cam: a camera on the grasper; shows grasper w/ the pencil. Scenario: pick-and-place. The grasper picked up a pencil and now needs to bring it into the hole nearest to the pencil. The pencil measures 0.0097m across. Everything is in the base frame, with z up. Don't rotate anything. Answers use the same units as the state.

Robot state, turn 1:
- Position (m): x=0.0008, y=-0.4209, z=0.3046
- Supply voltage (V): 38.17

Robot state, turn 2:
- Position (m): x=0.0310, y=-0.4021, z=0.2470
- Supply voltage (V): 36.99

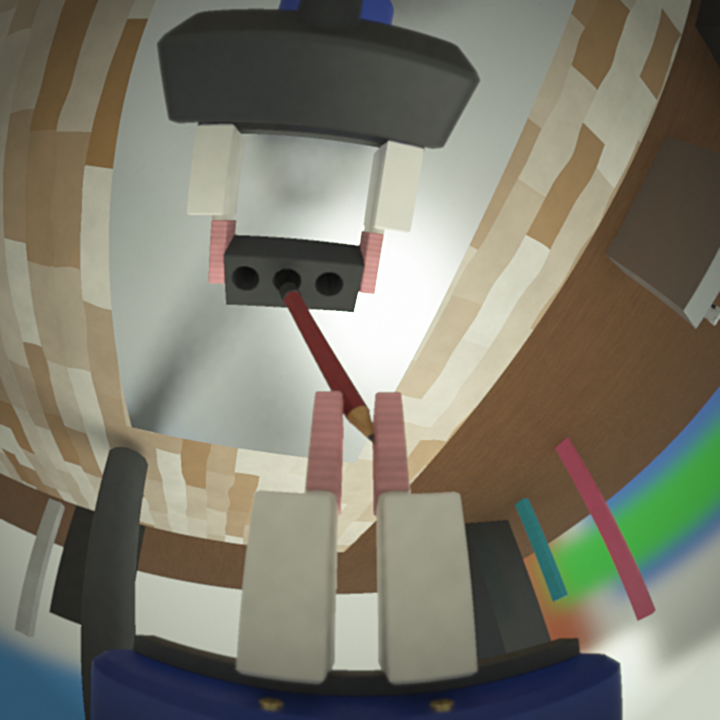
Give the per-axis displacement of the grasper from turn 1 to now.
x=0.0302, y=0.0188, z=-0.0576
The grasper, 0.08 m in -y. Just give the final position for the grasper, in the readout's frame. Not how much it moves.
x=0.0310, y=-0.4821, z=0.2470
